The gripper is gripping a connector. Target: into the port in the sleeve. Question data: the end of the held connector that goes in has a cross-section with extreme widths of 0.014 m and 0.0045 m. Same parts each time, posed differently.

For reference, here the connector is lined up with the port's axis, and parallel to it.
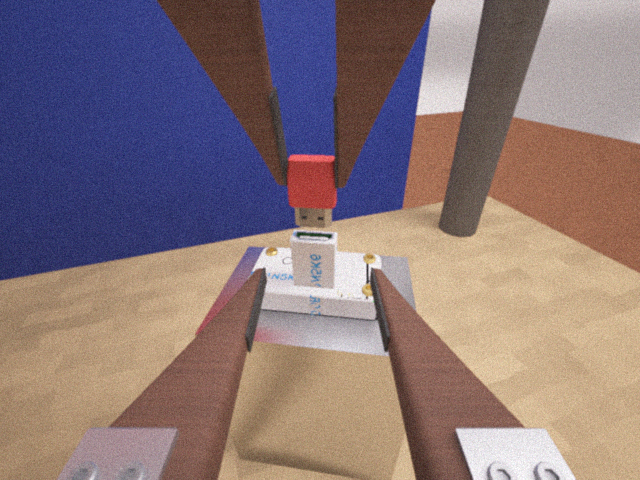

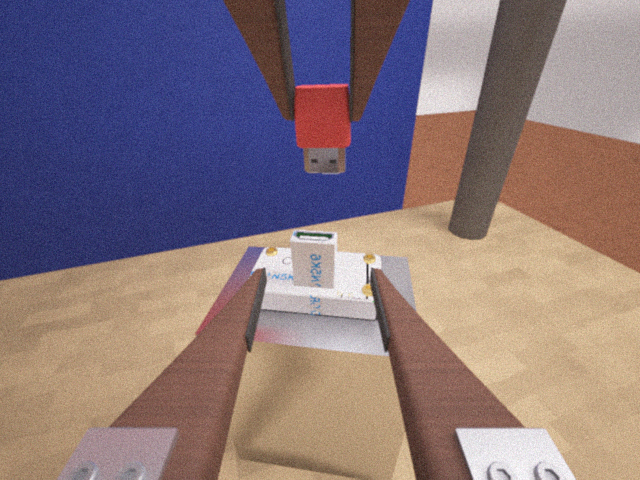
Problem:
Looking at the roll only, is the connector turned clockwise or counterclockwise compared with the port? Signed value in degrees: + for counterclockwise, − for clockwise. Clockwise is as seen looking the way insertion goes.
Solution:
-1

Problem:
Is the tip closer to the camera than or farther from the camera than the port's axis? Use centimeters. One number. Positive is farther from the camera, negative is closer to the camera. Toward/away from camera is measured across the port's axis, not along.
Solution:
-0.14
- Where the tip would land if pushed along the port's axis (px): [325, 237]
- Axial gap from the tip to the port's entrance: 2.74 cm
